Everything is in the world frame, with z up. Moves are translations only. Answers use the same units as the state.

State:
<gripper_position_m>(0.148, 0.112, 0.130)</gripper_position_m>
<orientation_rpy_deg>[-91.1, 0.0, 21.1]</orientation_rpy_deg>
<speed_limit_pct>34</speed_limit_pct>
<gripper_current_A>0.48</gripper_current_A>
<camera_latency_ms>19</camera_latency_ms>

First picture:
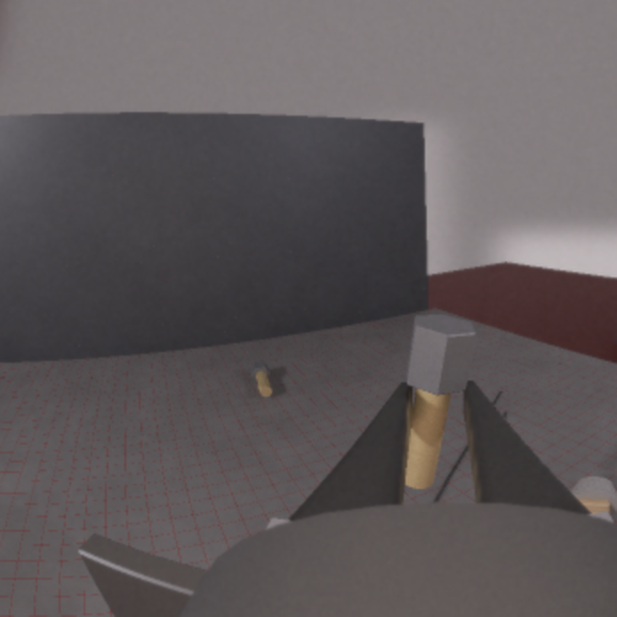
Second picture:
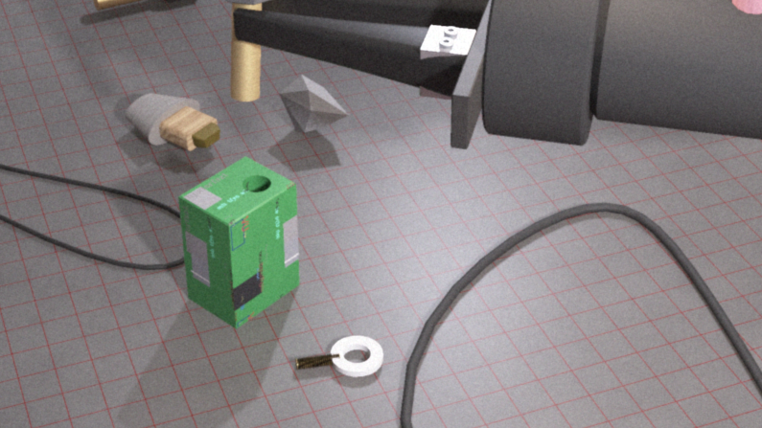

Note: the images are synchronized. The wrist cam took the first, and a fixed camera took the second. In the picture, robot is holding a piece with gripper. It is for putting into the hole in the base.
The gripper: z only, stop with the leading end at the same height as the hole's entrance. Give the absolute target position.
(0.148, 0.112, 0.088)
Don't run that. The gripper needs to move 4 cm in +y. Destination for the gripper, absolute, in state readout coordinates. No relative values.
(0.148, 0.152, 0.130)
